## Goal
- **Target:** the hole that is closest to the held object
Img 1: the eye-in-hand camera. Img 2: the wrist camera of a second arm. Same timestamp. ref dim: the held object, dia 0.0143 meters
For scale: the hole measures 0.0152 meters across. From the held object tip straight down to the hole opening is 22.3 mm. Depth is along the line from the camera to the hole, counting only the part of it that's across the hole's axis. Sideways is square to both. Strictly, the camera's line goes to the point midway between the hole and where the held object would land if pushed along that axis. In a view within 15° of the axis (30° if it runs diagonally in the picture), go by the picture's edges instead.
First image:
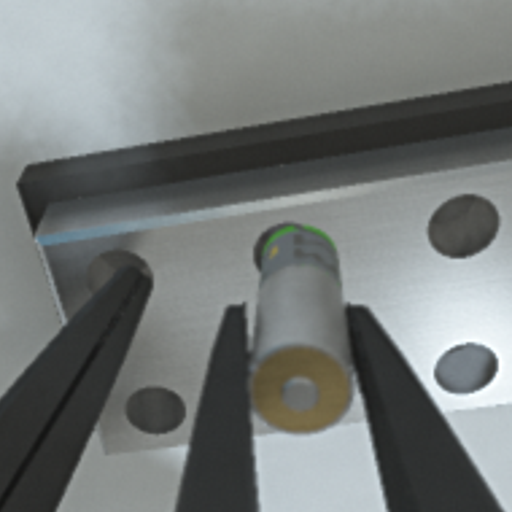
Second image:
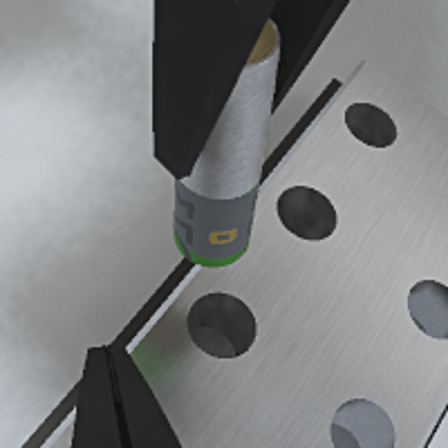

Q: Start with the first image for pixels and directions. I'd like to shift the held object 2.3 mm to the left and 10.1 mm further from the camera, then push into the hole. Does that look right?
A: Not yet. Tilt the held object's tail end 3° to the right and 8° further from the camera, pivoting on its tip. Then make that move, and guide it straight in.
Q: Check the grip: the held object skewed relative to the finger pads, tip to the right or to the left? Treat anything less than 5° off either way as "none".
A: Right
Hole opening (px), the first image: [287, 254]
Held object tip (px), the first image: [300, 260]
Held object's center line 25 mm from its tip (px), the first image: [300, 314]
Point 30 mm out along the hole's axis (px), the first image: [298, 328]
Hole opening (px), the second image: [222, 325]
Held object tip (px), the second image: [211, 235]
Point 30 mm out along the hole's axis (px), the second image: [260, 254]
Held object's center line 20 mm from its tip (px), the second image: [218, 169]
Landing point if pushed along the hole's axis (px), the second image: [189, 289]
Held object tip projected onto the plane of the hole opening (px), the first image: [291, 210]
